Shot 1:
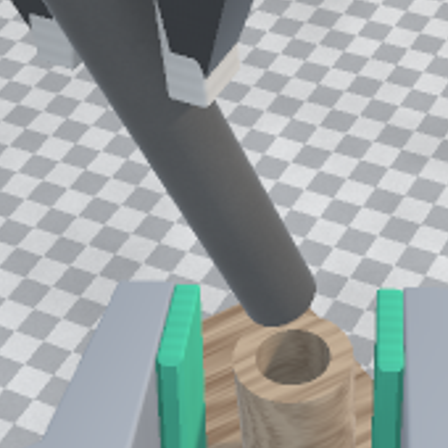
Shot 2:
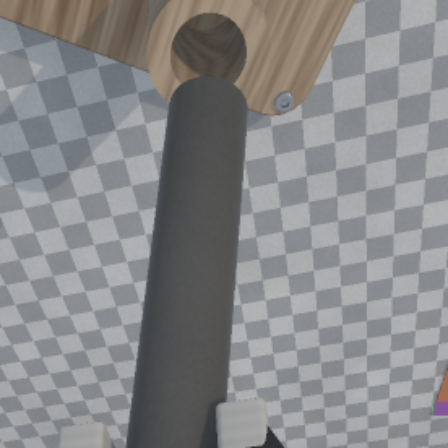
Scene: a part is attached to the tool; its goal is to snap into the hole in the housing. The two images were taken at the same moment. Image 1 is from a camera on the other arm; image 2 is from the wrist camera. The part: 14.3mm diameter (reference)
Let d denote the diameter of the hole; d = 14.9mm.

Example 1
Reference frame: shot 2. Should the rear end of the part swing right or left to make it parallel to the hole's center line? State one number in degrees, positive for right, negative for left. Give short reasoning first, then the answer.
Tip at (208, 110)
50 mm back along its center line: (183, 354)
If it were straight, that would be at (220, 283)
The difference has a component of 44.9 px left
At about 6.88 px/mm, that's 44.9 / 6.88 = 6.5 mm
Its rear end leans asin(6.5 / 50) = 7° that way, so its tip points right
Answer: 7
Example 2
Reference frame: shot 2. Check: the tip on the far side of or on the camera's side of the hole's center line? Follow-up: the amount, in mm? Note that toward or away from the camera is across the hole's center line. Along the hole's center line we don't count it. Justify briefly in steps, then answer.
Shot 2: tip at (208, 110), hole at (208, 55)
Shot 1: tip at (279, 294), hole at (292, 356)
Let g be the gap along the axis, d the offset away from shot 2's camera, and s the offset to the right in shot 2
s ≈ -0.8 mm
In shot 2 it looks 8.5 mm out along the axis: 0.37 g + 0.93 d + 0.01 s = 8.5
In shot 1 it looks 11.9 mm out along the axis: 0.68 g - 0.6 d - 0.43 s = 11.9
Solving: g = 18.6 mm, d = 1.8 mm
Answer: 1.8 mm to the far side
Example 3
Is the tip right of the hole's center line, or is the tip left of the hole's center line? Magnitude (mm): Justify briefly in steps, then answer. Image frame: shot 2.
Tip at (208, 110), hole at (208, 55)
Gap along the axis ≈ 18.7 mm
Pushed straight in, it lands at (205, 66)
Its miss has a component of 4.1 px left
Scale that way ≈ 5.14 px/mm
Offset = 4.1 / 5.14 = 0.8 mm
Answer: 0.8 mm left
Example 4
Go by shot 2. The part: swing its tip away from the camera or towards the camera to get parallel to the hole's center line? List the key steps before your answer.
If it were straight, the part would be seen about 25° from end-on
It's seen about 43° from end-on
Its rear end leans 43 - 25 = 18° away from the camera, so its tip points towards the camera
Answer: Away
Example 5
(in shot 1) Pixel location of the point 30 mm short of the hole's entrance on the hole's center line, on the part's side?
(285, 245)
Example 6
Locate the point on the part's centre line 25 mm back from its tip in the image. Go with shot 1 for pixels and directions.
(233, 217)
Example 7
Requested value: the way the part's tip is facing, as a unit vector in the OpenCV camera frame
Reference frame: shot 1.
[0.33, 0.46, 0.82]
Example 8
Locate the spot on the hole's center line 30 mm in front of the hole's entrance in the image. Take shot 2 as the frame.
(214, 130)
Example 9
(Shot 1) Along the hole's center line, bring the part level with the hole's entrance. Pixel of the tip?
(284, 361)
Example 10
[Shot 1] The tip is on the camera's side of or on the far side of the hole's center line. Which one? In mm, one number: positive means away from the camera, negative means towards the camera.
-1.0
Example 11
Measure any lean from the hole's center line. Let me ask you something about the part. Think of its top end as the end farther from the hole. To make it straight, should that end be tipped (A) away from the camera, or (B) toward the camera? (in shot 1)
A
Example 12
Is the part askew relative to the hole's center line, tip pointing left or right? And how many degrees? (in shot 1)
16° right
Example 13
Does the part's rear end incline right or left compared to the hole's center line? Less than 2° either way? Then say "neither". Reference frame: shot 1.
Left
